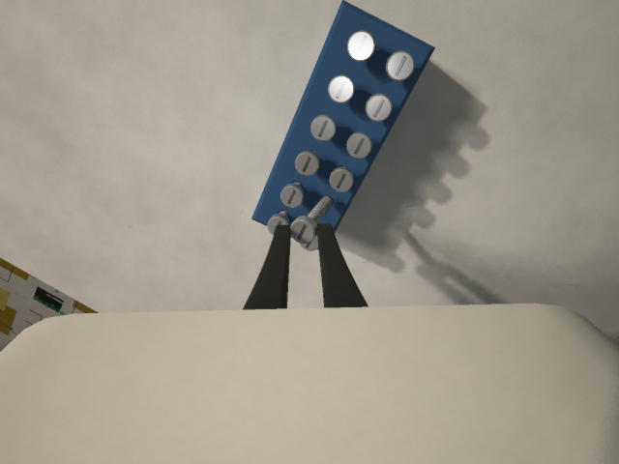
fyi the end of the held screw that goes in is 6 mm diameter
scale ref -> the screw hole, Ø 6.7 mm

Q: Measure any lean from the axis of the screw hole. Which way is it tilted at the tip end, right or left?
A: right
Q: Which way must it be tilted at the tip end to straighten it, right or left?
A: left
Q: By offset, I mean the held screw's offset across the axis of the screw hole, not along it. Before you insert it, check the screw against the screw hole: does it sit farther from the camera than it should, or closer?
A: Closer
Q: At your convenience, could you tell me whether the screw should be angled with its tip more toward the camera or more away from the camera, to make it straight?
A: Away
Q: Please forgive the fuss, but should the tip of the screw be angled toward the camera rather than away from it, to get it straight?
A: No
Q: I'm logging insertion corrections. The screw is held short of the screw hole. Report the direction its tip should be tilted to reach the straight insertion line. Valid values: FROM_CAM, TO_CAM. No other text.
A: FROM_CAM
